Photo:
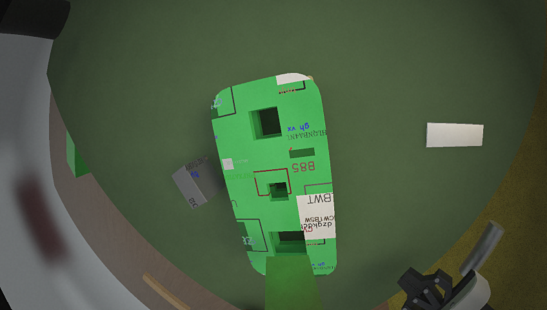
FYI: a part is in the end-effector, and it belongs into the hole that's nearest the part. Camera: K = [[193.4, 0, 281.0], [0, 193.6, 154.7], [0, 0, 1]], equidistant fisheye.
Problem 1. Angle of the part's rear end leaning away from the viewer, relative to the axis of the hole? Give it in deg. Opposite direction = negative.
-6

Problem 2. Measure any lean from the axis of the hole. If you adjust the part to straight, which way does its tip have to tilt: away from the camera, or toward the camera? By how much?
Toward the camera, 6 degrees

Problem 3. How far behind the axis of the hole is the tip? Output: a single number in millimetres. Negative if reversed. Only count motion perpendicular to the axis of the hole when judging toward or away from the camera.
-1

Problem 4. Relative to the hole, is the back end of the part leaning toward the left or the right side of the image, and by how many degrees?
Toward the right side, 13 degrees

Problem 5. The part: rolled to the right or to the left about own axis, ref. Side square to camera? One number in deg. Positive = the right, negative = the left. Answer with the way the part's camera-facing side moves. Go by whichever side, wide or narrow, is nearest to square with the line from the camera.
5

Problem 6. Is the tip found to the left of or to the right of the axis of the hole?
right

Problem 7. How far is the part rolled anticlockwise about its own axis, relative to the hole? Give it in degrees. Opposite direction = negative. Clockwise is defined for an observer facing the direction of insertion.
-10

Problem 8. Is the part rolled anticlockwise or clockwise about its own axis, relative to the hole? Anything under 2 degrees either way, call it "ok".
clockwise
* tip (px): (287, 270)
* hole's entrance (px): (288, 245)
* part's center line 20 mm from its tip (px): (289, 291)
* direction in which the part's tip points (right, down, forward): [-0.05, -0.18, 0.98]
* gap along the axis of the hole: 29 mm
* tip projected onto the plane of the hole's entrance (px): (293, 245)
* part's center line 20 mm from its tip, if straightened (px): (281, 292)
